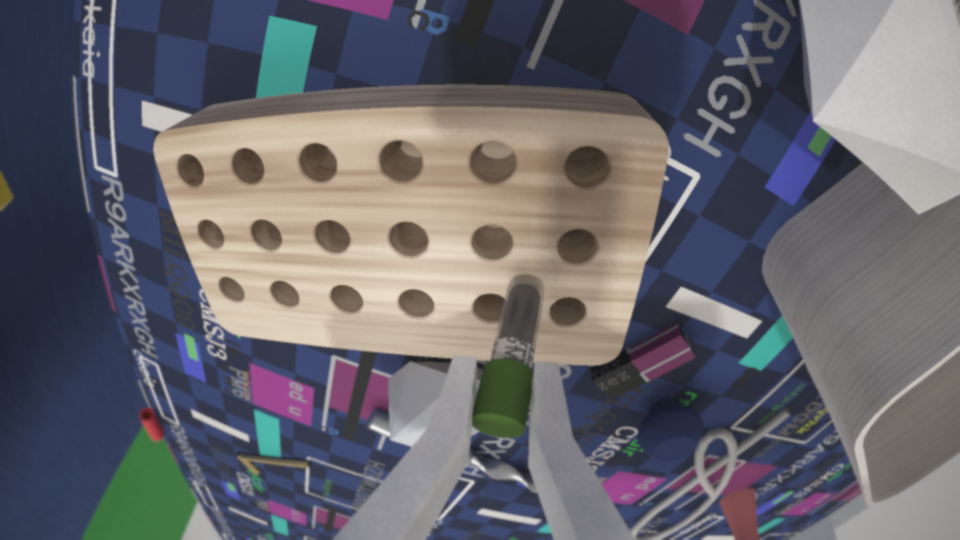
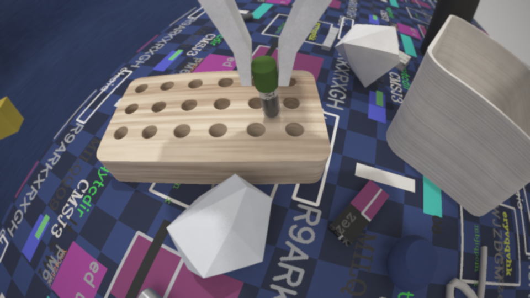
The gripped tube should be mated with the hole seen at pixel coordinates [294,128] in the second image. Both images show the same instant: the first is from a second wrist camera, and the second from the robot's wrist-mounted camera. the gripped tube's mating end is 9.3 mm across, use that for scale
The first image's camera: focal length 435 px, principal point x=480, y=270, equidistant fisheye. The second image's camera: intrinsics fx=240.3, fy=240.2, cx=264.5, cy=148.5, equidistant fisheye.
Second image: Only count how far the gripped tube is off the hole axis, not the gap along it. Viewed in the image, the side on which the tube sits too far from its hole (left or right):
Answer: Left
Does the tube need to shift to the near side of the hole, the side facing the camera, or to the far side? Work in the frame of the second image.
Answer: near
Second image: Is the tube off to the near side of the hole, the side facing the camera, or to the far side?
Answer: far
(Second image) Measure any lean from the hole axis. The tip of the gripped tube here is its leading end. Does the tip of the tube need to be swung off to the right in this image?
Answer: No.
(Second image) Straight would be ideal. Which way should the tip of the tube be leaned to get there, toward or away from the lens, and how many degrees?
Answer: Toward the lens, 10°
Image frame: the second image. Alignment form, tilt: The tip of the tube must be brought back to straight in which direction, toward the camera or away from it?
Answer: The tip must be brought back 10° toward the camera.
